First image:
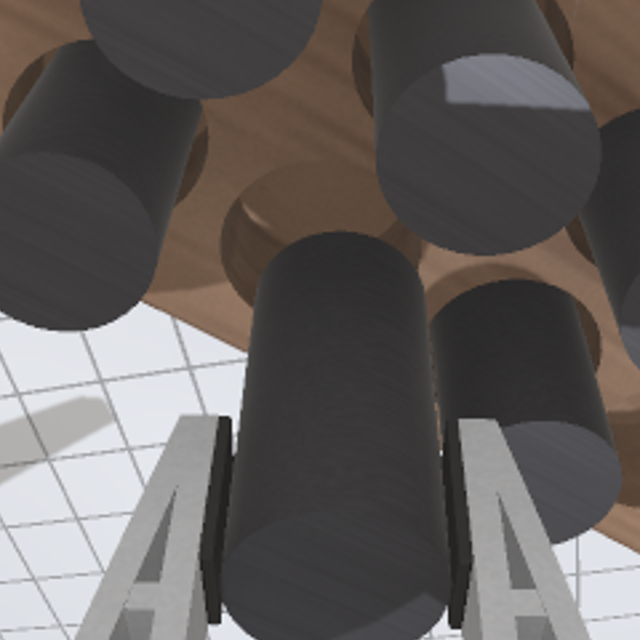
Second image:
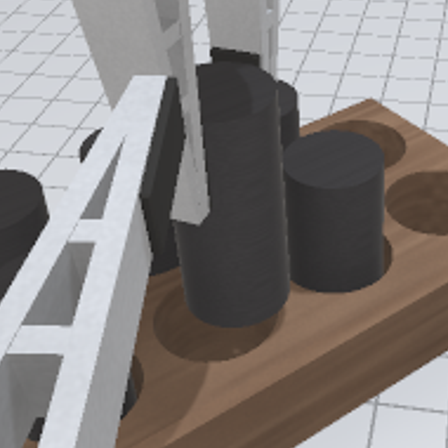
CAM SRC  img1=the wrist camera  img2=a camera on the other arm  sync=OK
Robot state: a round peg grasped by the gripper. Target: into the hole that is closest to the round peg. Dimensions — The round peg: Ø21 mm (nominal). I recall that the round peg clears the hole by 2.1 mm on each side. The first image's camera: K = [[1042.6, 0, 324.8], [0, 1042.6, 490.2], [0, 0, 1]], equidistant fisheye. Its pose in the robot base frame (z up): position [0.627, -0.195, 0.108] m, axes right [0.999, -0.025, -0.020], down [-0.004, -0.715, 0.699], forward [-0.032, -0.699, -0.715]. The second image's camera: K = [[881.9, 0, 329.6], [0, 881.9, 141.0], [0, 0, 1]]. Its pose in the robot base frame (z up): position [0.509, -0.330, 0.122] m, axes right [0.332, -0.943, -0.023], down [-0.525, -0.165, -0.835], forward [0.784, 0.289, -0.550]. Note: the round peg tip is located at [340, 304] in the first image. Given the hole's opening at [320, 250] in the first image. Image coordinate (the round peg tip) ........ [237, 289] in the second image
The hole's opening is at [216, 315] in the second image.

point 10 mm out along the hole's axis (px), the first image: [318, 294]
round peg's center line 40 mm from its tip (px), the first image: [336, 545]
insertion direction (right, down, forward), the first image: [0.02, -0.70, 0.71]
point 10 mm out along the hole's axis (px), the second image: [211, 278]
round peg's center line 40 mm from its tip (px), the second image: [219, 119]
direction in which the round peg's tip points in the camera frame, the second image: [0.02, 0.83, 0.55]
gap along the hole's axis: 5.9 mm
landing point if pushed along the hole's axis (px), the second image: [240, 311]
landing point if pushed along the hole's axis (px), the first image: [340, 278]
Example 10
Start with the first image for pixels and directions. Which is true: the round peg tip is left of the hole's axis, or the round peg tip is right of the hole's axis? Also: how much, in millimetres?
right, 2.7 mm
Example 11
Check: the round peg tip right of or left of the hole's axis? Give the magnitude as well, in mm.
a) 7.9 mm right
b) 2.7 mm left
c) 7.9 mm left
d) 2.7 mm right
d
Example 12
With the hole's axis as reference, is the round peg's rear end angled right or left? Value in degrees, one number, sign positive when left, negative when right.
0
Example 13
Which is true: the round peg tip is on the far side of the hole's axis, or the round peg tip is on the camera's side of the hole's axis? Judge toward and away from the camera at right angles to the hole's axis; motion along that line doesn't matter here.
far side
